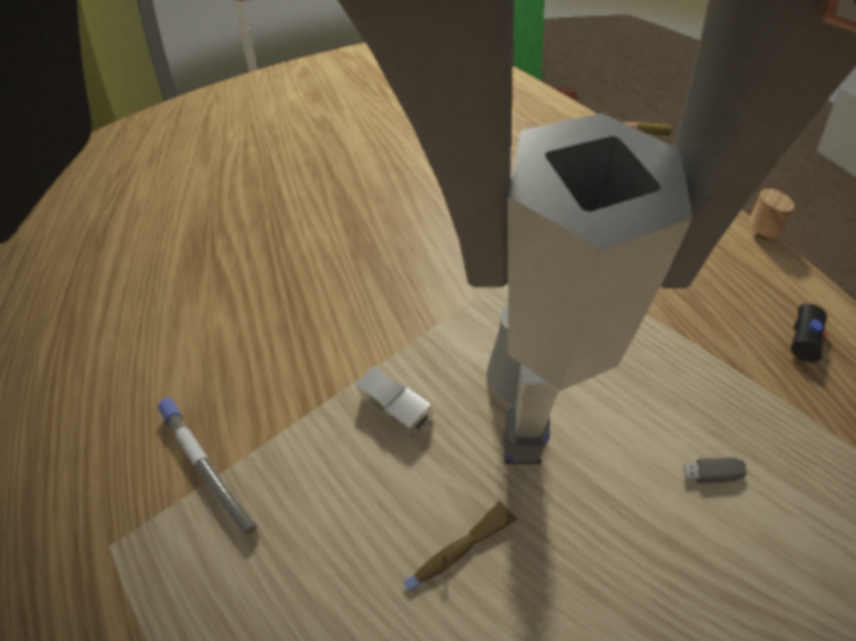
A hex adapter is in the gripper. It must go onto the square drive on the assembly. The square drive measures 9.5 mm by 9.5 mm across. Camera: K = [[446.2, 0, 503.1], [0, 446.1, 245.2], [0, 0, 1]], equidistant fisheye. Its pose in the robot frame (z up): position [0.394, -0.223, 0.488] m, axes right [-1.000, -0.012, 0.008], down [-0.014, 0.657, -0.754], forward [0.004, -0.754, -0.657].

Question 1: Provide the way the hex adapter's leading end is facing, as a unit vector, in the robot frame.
[-0.01, -0.19, -0.98]
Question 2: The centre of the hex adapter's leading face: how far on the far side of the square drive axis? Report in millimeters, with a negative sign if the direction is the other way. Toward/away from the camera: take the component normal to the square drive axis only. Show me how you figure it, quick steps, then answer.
Leading end at [565, 333], square drive at [542, 365]
Gap along the axis ≈ 29.7 mm
Pushed straight on, it lands at [549, 385]
Its miss has a component of 17.4 px towards the camera
Scale that way ≈ 3.93 px/mm
Offset = 17.4 / 3.93 = 4.4 mm
So: -4.4
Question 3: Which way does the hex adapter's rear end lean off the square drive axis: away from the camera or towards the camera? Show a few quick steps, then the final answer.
If it were straight, the hex adapter would be seen about 26° from end-on
It's seen about 28° from end-on
Its rear end leans 28 - 26 = 2° away from the camera, so its leading end points towards the camera
So: Away
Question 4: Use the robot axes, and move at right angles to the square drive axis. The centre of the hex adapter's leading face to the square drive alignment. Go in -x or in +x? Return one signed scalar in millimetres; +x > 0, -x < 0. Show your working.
Move right ≈ -2.8 mm, along [-0.96, 0.27, -0.06]
Move away from the camera ≈ 4.4 mm, along [-0.27, -0.94, 0.22]
x: -2.8 × -0.96 + 4.4 × -0.27 = 1.5 mm
So: +1.5
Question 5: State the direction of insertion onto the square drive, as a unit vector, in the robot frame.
[0.00, -0.23, -0.97]
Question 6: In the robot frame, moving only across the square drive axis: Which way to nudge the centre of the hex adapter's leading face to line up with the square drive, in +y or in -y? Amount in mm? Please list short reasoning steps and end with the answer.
Move right ≈ -2.8 mm, along [-0.96, 0.27, -0.06]
Move away from the camera ≈ 4.4 mm, along [-0.27, -0.94, 0.22]
y: -2.8 × 0.27 + 4.4 × -0.94 = -4.9 mm
So: 4.9 mm -y
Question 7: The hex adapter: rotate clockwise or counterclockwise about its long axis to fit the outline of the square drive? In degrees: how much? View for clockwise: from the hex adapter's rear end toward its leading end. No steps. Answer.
22° clockwise
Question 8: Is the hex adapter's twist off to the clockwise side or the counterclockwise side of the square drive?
counterclockwise
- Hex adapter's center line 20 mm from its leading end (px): [581, 267]
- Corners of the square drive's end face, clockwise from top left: [522, 347], [561, 347], [563, 384], [522, 384]
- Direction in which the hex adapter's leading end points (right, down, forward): [0.01, 0.62, 0.79]
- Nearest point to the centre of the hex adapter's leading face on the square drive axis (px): [555, 308]
